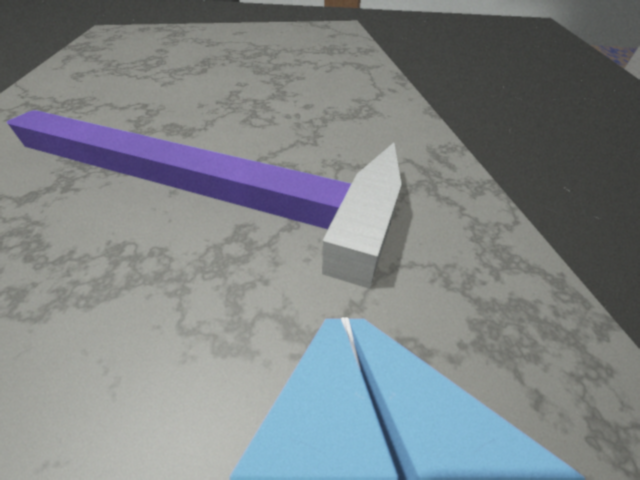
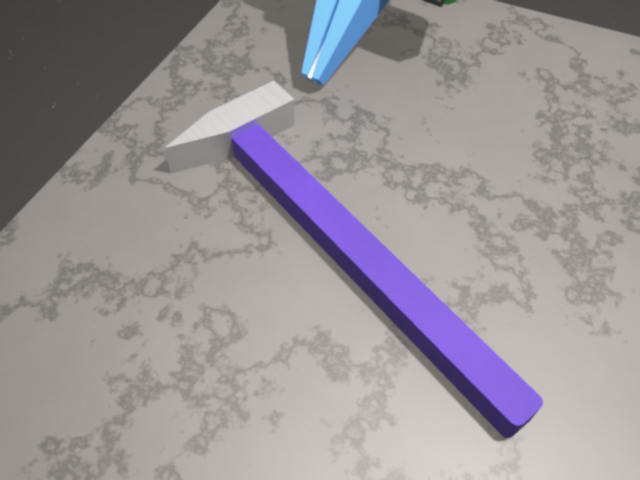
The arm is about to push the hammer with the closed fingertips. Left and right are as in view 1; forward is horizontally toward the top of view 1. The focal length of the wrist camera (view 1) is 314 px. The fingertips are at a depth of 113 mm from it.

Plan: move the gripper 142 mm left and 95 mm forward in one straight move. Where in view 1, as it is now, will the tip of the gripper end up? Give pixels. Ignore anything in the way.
[85, 175]

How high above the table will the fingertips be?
11 mm

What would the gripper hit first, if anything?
Nothing
